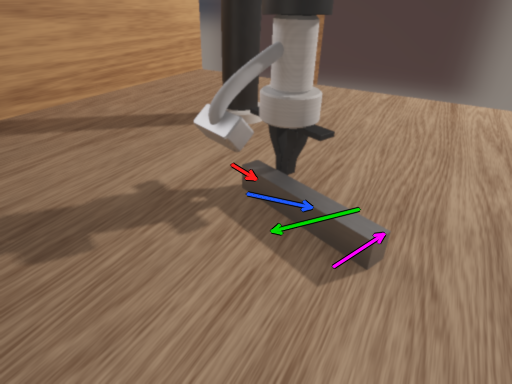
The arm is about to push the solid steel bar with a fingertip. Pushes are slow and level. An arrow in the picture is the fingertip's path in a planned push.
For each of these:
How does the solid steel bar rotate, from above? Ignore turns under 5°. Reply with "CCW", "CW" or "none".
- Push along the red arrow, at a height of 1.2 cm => none
